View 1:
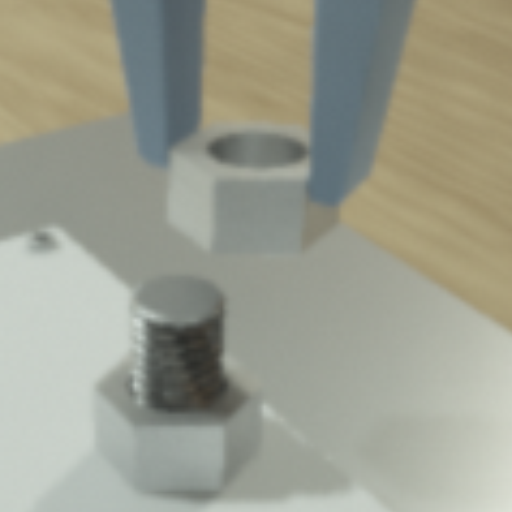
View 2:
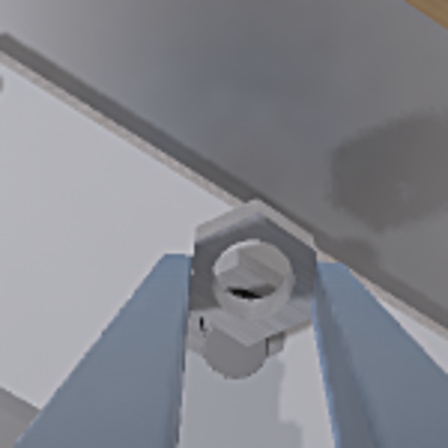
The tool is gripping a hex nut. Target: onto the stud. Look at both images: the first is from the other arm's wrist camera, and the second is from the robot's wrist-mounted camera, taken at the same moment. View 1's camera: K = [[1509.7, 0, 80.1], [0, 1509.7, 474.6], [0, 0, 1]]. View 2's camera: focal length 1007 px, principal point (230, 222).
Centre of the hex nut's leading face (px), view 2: (251, 262)
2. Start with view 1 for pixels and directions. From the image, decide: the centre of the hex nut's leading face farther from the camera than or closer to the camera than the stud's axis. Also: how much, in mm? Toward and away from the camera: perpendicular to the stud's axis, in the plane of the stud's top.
Farther, 14.4 mm
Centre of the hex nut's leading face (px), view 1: (253, 224)
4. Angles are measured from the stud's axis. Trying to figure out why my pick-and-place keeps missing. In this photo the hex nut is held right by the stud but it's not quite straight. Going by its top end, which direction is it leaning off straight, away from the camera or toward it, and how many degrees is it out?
Away from the camera, 3°
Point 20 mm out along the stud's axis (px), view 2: (236, 403)
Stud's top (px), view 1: (177, 296)
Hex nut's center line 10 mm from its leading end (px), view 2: (252, 280)
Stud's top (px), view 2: (235, 349)
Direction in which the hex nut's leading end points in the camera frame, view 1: [0.01, 0.84, 0.55]
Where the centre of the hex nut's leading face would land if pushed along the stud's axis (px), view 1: (252, 242)
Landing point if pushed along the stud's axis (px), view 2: (251, 257)
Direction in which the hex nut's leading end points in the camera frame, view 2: [0.00, -0.24, 0.97]
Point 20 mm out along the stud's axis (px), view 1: (177, 145)
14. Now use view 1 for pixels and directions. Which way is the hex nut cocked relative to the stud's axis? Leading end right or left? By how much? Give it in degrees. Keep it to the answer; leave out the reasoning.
Left, 1°
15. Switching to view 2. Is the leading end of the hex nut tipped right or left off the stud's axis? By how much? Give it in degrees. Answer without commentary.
0°
